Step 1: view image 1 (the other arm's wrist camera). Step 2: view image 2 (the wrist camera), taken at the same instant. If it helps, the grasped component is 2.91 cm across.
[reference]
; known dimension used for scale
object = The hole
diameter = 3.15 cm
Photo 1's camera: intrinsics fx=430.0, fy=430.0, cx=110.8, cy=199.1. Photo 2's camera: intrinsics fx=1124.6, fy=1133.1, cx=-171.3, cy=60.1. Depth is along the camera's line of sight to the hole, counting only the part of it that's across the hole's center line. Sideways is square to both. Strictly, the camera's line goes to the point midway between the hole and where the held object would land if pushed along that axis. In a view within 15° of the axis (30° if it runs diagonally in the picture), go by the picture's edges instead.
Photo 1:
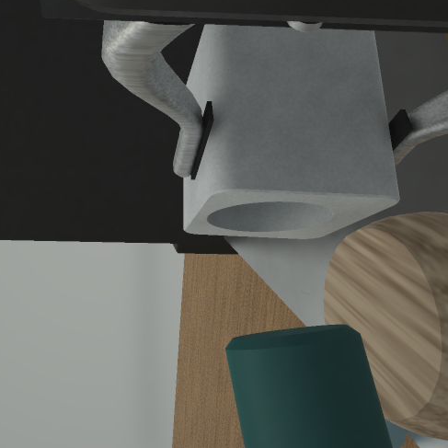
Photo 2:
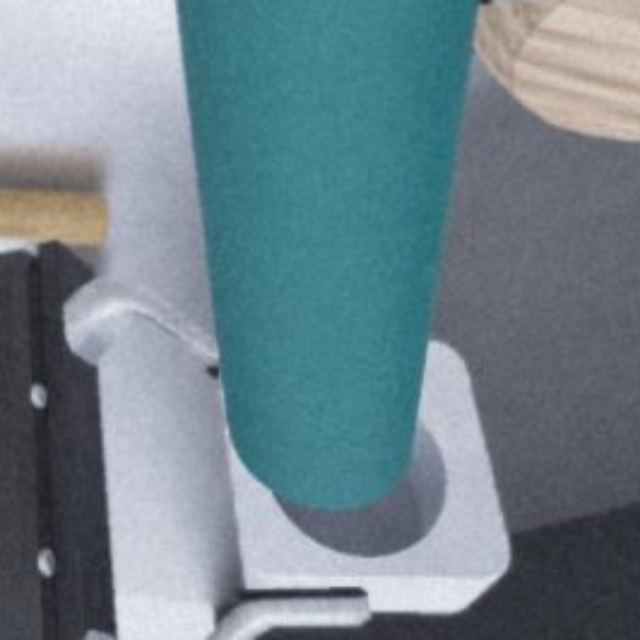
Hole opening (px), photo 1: (267, 218)
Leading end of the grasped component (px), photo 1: (287, 331)
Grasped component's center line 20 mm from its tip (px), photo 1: (310, 427)
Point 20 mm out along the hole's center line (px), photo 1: (271, 295)
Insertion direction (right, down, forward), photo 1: [0.05, -0.96, 0.29]
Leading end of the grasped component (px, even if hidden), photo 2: (317, 427)
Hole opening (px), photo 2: (352, 467)
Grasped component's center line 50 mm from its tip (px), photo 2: (318, 275)
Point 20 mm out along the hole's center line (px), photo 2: (359, 441)
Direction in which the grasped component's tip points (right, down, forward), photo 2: [0.30, 0.65, 0.70]
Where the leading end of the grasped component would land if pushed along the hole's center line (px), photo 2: (312, 465)
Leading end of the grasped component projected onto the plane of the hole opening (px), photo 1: (279, 211)
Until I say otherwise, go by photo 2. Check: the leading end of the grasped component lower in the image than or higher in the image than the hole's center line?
Higher
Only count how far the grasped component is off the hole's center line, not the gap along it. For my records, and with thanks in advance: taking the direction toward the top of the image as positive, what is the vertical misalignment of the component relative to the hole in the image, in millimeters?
+1 mm
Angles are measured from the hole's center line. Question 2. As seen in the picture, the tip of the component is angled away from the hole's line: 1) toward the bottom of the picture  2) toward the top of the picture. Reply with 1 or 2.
1
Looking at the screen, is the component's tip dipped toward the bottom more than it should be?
Yes
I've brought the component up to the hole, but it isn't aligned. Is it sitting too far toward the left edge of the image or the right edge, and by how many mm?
The left edge, 7 mm
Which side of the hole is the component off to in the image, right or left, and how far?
Left, 7 mm
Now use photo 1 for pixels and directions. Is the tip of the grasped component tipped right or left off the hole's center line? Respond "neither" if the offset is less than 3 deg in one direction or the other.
Left
